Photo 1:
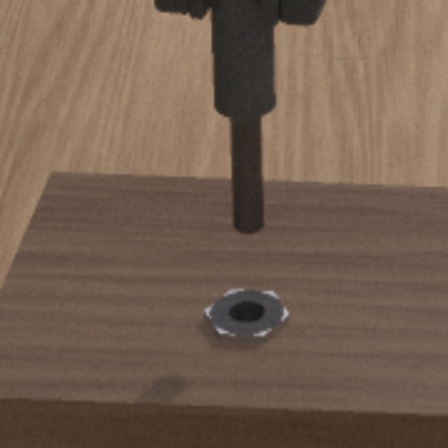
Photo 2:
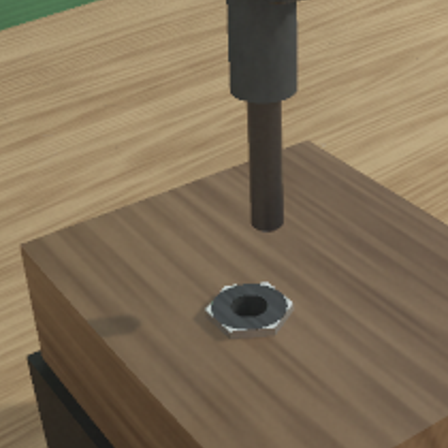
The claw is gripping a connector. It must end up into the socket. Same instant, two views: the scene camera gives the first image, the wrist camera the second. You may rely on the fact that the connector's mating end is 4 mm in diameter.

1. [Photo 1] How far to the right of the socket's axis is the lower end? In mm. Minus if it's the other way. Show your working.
Lower end at (249, 228), socket at (246, 312)
Gap along the axis ≈ 10.6 mm
Pushed straight in, it lands at (250, 297)
Its miss has a component of 3.3 px right
Scale that way ≈ 7.77 px/mm
Offset = 3.3 / 7.77 = 0.4 mm
Answer: 0.4

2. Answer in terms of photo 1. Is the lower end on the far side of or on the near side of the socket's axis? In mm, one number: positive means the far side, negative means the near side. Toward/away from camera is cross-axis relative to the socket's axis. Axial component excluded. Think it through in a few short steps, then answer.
Photo 1: lower end at (249, 228), socket at (246, 312)
Photo 2: lower end at (267, 226), socket at (249, 306)
Let g be the gap along the axis, d the offset away from photo 1's camera, and s the offset to the right in photo 1
s ≈ 0.4 mm
In photo 1 it looks 10.5 mm out along the axis: 0.81 g + 0.58 d = 10.5
In photo 2 it looks 2.8 mm across the axis (right is positive): 0.76 d + 0.65 s = 2.8
Solving: g = 10.6 mm, d = 3.3 mm
Answer: 3.3

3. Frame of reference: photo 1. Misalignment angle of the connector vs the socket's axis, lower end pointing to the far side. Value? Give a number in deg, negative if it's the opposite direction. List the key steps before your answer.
Lower end at (249, 228)
30 mm back along its center line: (242, 18)
If it were straight, that would be at (246, 21)
The difference has a component of 3.1 px to the far side
At about 3.72 px/mm, that's 3.1 / 3.72 = 0.8 mm
Its rear end leans asin(0.8 / 30) = 2° that way, so its lower end points to the near side
Answer: -2
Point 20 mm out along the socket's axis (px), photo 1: (244, 179)
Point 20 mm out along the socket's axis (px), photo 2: (241, 166)
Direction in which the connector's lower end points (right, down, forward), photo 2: [0.00, 0.89, 0.45]
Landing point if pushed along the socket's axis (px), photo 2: (270, 296)

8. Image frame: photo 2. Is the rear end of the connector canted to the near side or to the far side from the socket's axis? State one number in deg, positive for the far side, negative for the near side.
2
